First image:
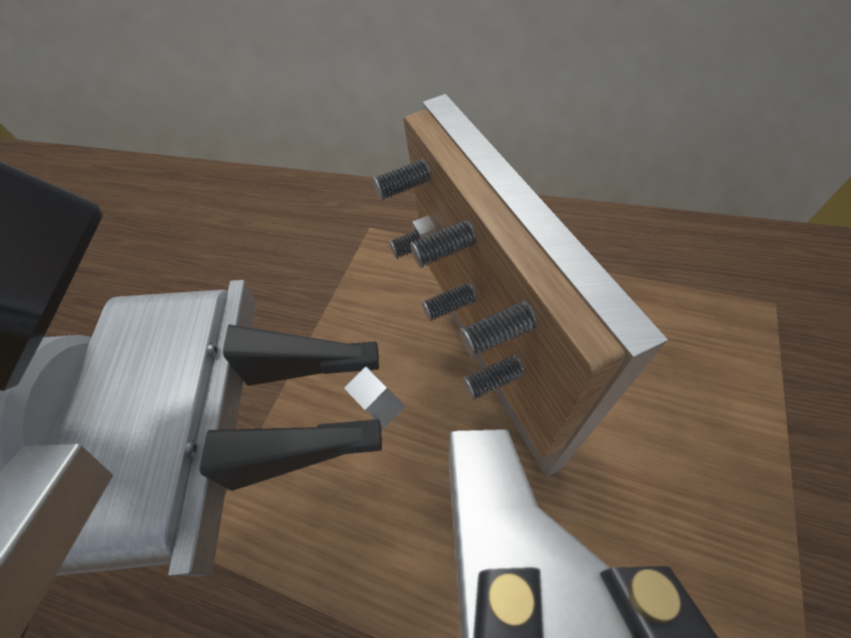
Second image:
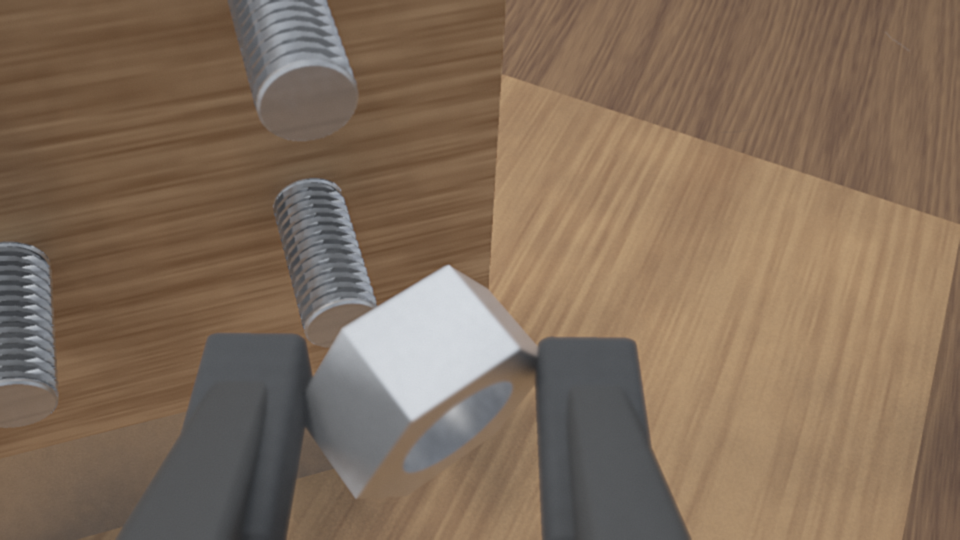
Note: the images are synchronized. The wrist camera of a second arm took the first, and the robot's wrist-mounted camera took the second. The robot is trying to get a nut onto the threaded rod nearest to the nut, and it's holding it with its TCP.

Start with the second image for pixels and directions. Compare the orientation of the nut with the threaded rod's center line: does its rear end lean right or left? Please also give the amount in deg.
right, 19°
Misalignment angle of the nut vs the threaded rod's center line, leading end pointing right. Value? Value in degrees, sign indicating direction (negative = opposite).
-19
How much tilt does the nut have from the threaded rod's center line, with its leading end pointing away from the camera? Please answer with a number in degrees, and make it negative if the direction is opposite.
-10
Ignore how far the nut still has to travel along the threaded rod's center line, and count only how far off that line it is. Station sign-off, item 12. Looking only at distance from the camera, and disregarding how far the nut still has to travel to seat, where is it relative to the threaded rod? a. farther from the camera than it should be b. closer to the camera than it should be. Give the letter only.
a
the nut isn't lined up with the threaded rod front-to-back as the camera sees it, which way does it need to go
forward, toward the camera
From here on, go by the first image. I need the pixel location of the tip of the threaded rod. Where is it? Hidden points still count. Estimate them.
(466, 343)
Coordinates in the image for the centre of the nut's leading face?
(384, 385)
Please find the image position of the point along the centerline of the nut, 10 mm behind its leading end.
(364, 406)
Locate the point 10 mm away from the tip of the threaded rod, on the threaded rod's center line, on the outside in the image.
(441, 354)
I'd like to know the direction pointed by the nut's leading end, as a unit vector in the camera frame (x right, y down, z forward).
[0.69, -0.69, 0.19]
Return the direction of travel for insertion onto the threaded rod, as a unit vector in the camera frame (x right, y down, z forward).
[0.91, -0.39, 0.13]
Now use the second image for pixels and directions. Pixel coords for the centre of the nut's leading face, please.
(393, 345)
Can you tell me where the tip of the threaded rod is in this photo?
(309, 104)
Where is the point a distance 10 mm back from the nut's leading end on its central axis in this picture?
(457, 426)
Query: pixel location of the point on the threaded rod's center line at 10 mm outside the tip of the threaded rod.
(328, 165)
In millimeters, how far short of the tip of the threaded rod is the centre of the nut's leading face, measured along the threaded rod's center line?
32.8 mm
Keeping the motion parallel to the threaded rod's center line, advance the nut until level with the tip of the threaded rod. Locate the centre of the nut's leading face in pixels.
(321, 116)
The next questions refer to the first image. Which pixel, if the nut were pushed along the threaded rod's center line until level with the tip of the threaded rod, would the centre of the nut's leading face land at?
(467, 348)
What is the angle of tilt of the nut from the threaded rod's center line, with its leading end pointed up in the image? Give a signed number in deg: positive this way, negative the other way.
21
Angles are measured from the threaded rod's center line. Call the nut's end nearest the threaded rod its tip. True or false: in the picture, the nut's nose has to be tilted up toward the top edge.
False
